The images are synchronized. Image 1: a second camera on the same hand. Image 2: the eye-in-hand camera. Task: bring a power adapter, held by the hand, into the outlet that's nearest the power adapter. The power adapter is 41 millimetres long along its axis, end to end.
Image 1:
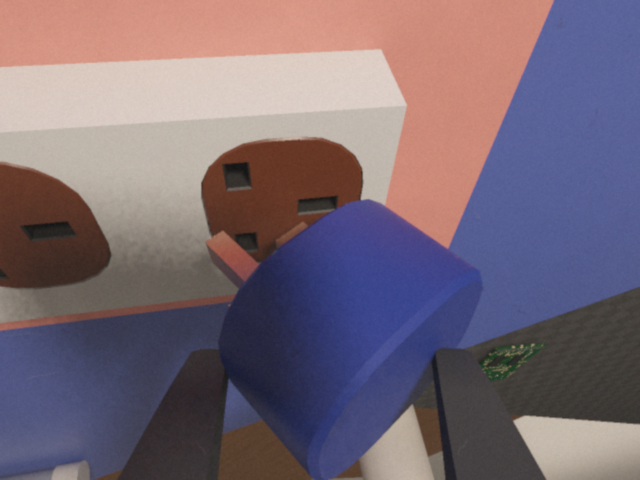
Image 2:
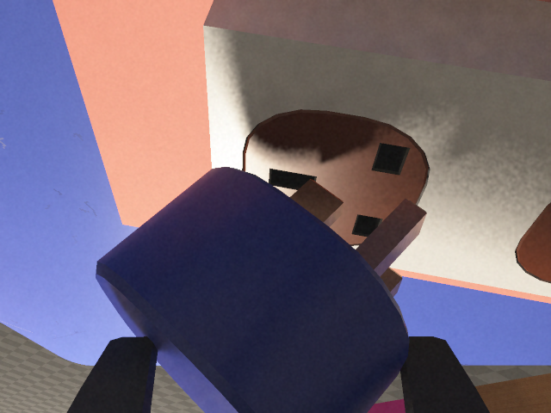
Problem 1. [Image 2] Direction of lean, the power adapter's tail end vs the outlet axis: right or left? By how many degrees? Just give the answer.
33° left
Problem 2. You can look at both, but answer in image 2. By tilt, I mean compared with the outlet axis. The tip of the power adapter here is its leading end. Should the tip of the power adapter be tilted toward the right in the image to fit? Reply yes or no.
no
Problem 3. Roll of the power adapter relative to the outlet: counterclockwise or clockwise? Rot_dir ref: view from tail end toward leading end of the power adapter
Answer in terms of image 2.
counterclockwise
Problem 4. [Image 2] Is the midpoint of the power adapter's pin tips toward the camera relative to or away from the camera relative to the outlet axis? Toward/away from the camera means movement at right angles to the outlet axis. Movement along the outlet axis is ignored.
toward
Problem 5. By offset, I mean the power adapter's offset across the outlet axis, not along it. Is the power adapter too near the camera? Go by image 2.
Yes
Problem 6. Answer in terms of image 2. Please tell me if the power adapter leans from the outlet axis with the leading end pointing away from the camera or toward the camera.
toward
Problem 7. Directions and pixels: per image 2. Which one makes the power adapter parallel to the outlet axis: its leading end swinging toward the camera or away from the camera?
away
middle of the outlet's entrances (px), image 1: (284, 208)
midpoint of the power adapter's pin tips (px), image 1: (262, 253)
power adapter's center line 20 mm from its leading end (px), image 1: (324, 310)
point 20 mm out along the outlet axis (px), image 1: (297, 282)
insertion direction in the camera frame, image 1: [-0.18, -0.78, 0.60]
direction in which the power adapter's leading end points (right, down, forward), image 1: [-0.68, -0.55, 0.48]
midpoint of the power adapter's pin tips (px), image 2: (359, 218)
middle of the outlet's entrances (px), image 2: (329, 187)
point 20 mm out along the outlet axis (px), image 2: (315, 275)
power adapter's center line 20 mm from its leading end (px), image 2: (284, 292)
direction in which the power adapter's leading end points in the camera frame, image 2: [0.69, -0.62, 0.38]
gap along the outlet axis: 9.0 mm
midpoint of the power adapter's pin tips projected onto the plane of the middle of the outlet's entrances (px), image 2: (363, 180)
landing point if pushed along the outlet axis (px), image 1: (259, 222)
